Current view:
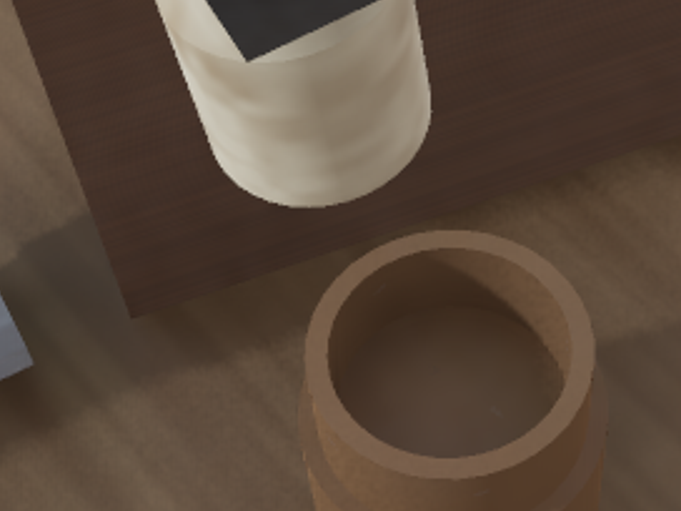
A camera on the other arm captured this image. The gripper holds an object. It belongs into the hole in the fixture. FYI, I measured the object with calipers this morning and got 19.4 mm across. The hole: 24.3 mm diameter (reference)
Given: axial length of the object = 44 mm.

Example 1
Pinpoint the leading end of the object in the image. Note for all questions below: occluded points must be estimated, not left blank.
[320, 116]
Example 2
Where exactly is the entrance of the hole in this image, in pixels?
[449, 349]
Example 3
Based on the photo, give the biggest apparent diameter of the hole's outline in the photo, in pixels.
244
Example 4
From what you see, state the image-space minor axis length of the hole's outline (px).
209
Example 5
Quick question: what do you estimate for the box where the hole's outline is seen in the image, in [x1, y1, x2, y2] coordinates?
[327, 248, 571, 458]
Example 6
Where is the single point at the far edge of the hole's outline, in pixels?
[436, 248]
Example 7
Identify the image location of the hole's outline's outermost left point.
[327, 362]
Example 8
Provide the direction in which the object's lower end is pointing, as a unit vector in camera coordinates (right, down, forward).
[0.09, 0.46, 0.88]
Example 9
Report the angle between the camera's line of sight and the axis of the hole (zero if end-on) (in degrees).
31
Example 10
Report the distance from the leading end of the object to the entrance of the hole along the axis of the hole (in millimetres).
28.1
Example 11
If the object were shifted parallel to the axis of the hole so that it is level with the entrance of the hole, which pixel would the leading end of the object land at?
[347, 293]
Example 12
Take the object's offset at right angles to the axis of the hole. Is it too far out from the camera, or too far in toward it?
Too far out from the camera, 7.8 mm.
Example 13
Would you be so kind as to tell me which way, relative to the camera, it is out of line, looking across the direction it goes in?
Away from the camera
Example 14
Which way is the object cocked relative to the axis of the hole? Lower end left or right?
Right
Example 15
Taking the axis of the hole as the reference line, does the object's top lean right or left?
Left
